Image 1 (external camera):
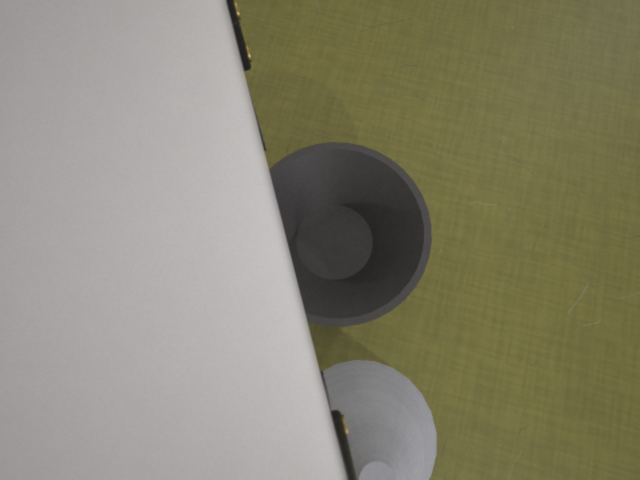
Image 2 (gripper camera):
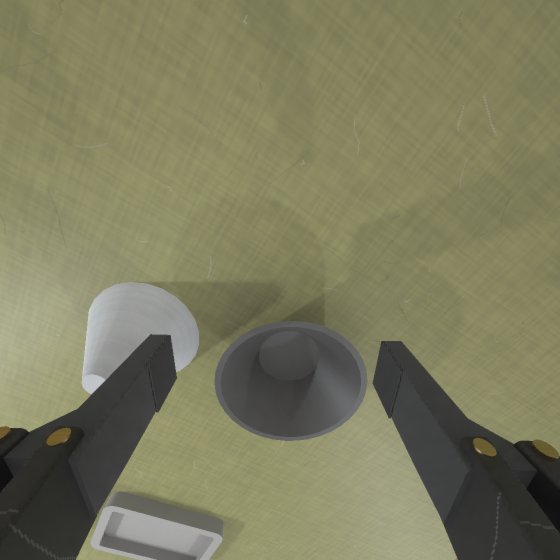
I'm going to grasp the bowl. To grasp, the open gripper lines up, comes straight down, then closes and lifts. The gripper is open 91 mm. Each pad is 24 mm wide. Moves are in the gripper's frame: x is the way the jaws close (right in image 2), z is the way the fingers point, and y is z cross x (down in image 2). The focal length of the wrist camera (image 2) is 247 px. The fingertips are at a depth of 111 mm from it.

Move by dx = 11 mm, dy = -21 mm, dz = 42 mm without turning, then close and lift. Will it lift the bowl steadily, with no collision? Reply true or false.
false
